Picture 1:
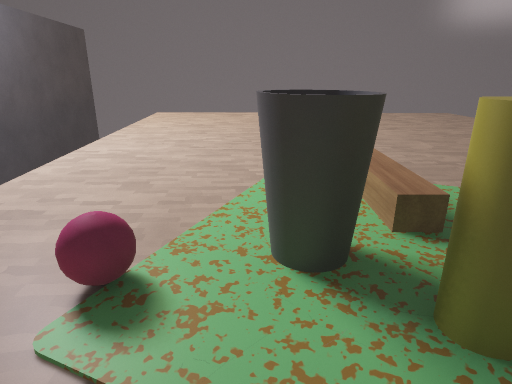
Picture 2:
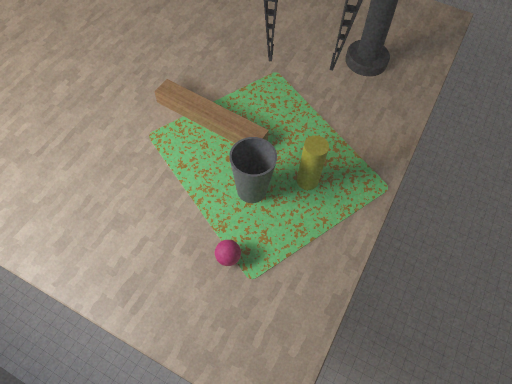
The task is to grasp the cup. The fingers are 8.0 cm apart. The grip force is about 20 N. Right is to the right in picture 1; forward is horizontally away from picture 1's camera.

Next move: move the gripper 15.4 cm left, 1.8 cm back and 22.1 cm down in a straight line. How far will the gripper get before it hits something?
About 18.0 cm
